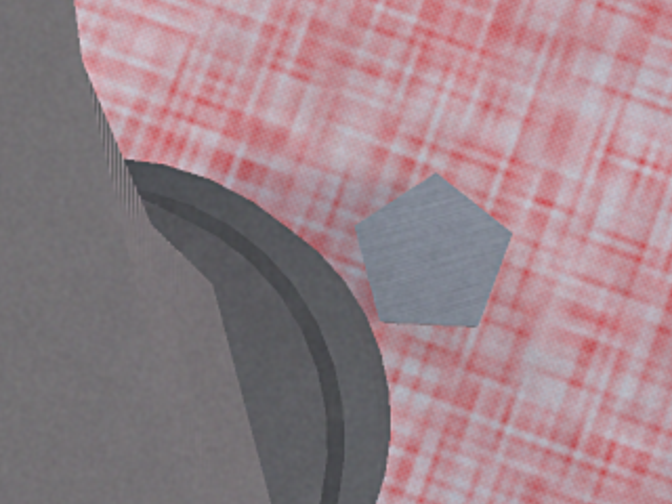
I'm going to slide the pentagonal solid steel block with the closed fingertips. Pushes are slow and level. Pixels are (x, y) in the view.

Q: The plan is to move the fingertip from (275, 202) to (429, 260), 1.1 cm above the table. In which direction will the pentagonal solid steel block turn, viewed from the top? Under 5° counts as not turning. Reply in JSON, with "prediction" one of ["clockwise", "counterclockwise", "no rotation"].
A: {"prediction": "no rotation"}
